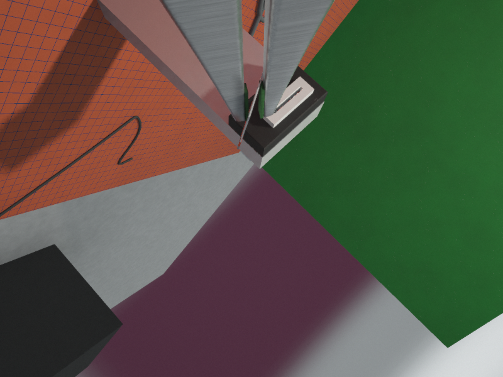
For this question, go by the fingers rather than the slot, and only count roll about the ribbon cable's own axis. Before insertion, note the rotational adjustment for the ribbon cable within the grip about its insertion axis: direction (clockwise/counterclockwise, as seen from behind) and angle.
Counterclockwise, 28°
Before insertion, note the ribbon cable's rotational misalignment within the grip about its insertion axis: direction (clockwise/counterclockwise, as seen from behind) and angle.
Clockwise, 28°
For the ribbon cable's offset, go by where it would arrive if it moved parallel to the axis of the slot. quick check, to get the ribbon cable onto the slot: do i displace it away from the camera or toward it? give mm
away from the camera, 25.1 mm
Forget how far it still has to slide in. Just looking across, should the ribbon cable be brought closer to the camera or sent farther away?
farther away
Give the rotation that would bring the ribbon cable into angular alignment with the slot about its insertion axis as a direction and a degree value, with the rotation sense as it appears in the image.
clockwise 30 deg
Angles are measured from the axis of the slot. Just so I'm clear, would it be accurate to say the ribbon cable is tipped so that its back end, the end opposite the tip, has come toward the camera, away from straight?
Yes
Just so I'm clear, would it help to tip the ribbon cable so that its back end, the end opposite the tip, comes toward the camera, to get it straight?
No
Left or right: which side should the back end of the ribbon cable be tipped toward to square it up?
Left
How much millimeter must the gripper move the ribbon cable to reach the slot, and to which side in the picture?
18.0 mm to the right
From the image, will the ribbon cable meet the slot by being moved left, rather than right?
No
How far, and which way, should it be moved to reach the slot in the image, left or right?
18.0 mm right
